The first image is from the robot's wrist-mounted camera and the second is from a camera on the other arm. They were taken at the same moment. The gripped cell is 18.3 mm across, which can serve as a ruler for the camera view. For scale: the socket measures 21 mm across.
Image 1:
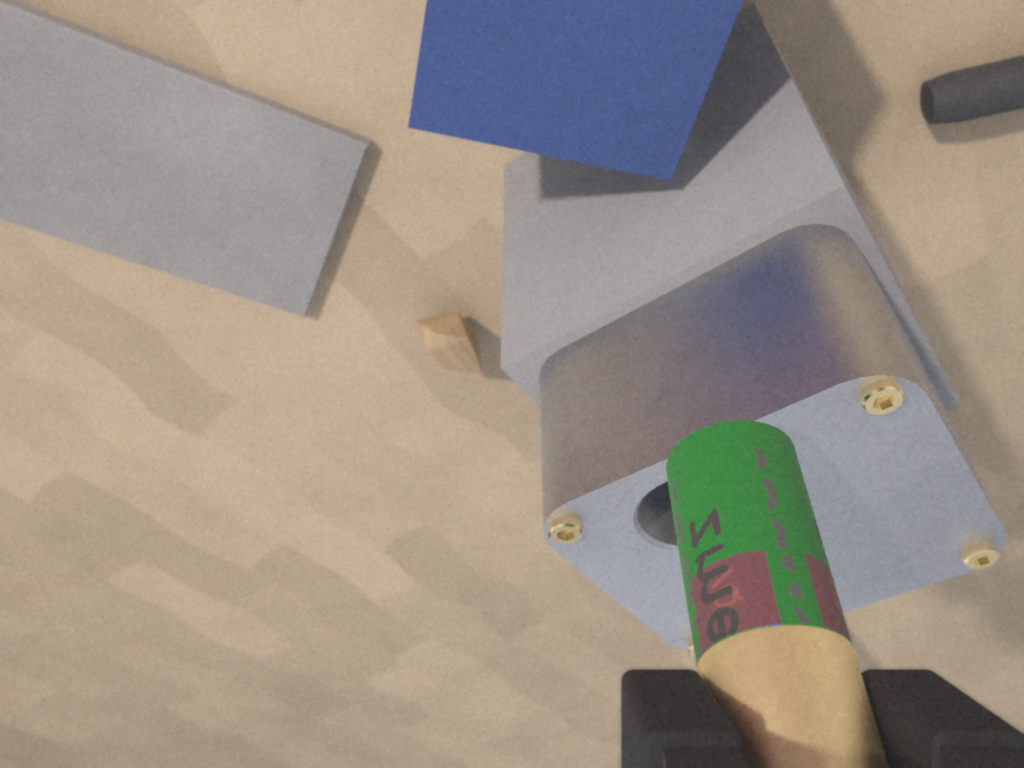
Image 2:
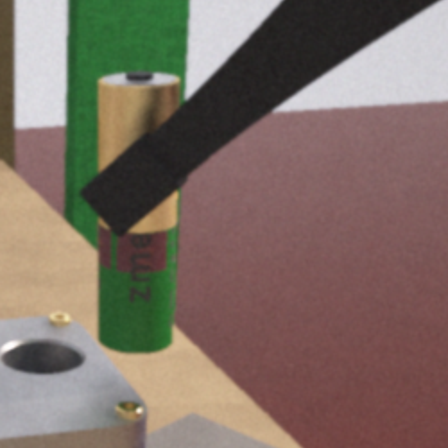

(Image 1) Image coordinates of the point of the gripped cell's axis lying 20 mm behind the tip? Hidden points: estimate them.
x=756, y=583
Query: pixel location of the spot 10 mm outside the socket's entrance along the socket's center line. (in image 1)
x=709, y=565
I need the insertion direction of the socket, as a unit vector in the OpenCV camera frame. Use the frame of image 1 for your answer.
[0.00, -0.71, 0.71]
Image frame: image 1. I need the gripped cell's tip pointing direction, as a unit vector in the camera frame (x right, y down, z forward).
[0.00, -0.72, 0.70]
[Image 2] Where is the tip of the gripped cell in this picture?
x=134, y=340
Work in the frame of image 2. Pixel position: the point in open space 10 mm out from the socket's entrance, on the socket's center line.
x=42, y=319
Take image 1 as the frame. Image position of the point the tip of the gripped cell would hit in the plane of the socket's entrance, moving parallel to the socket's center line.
x=720, y=418
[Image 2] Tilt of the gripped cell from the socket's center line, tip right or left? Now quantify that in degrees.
1° right
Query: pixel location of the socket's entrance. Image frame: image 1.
x=699, y=515
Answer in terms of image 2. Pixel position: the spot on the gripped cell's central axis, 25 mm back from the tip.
x=136, y=244
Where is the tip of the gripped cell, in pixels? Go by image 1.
x=729, y=460
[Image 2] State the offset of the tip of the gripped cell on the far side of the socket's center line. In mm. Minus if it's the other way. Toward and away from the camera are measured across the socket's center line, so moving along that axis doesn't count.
-7
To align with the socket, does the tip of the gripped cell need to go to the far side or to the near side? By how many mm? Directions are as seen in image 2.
7 mm to the far side
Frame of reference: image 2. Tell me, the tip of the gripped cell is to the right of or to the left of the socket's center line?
right
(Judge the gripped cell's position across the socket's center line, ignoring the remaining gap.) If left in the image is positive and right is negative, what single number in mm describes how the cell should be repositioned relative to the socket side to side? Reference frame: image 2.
+23 mm
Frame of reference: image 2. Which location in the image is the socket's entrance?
x=41, y=355
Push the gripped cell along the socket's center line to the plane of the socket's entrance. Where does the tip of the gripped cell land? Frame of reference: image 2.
x=133, y=370
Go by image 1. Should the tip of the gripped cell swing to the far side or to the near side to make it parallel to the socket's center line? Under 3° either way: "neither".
neither
